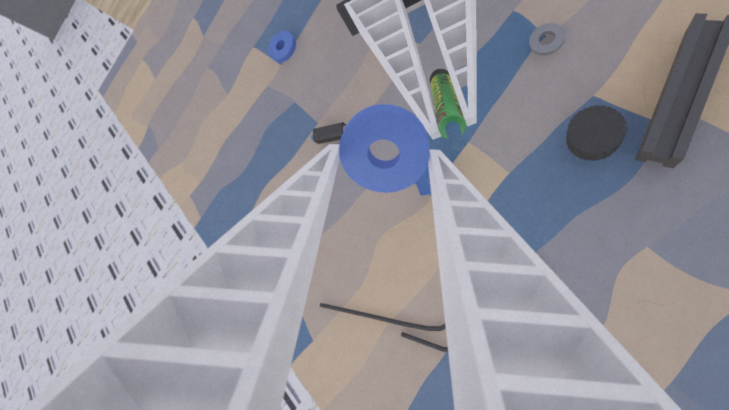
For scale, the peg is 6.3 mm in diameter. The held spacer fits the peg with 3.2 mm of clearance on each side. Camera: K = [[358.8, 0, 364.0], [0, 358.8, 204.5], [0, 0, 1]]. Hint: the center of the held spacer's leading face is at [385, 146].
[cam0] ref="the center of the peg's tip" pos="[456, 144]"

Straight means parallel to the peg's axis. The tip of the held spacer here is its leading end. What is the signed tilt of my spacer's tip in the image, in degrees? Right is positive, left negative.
2°
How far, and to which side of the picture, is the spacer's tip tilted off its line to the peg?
2° to the right
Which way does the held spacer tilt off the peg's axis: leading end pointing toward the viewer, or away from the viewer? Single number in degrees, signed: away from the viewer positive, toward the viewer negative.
+1
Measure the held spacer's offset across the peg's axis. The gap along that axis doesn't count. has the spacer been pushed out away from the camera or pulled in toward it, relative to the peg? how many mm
pulled in toward the camera, 4.6 mm
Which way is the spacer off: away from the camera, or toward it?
toward
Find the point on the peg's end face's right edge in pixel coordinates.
[463, 144]
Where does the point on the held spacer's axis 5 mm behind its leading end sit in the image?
[383, 152]
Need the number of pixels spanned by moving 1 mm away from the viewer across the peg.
2.2
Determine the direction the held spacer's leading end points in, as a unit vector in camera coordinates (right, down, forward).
[0.13, -0.57, 0.81]
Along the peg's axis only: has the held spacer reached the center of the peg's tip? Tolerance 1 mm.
No
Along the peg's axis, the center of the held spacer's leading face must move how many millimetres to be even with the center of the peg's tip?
4.4 mm
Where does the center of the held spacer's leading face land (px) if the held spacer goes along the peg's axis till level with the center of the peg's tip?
[385, 141]
